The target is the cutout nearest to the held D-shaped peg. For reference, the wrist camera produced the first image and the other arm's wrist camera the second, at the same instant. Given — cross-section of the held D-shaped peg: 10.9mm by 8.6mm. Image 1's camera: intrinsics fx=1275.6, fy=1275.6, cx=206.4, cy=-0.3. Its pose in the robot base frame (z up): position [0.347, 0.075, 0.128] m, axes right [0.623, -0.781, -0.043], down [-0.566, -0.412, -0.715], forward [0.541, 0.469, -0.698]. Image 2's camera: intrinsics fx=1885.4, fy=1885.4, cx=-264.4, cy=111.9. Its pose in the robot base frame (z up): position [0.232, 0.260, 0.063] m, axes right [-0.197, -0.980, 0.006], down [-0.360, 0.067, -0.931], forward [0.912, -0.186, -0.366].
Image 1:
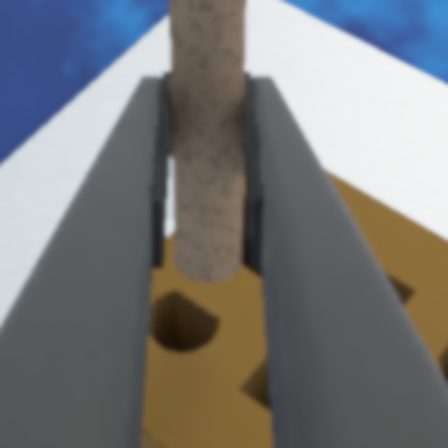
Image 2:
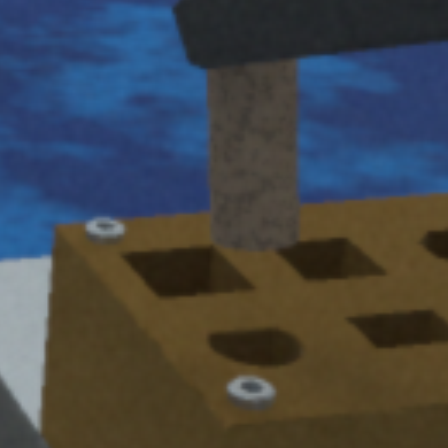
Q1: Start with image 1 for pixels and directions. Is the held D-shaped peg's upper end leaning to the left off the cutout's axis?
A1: no
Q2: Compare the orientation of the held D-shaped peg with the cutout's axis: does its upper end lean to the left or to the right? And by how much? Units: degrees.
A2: right, 3.1°
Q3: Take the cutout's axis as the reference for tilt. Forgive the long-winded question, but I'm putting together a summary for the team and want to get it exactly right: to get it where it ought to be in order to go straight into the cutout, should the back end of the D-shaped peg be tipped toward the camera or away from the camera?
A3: Toward
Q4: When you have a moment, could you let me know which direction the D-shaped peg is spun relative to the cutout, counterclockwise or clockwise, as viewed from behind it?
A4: Clockwise
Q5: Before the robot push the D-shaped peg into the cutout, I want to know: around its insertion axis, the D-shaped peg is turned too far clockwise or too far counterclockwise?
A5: Too far clockwise
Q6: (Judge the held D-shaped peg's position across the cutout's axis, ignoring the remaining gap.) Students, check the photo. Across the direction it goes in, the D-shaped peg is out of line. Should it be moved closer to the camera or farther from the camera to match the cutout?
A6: Closer
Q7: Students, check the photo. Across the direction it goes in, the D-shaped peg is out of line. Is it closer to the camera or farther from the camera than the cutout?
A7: Farther
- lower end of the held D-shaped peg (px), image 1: [209, 256]
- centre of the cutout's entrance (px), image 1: [183, 319]
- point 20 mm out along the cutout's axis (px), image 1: [175, 247]
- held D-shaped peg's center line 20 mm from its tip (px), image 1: [209, 161]
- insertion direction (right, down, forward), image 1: [0.04, 0.71, 0.70]
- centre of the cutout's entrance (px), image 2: [255, 343]
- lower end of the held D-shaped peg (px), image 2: [254, 237]
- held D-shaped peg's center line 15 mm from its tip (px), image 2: [252, 123]
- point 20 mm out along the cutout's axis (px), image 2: [272, 198]
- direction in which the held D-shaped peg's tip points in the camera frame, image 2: [0.08, 0.97, 0.24]
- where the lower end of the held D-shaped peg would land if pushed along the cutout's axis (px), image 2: [244, 320]
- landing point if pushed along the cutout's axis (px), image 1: [212, 298]
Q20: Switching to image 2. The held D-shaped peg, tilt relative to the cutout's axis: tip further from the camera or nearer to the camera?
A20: nearer
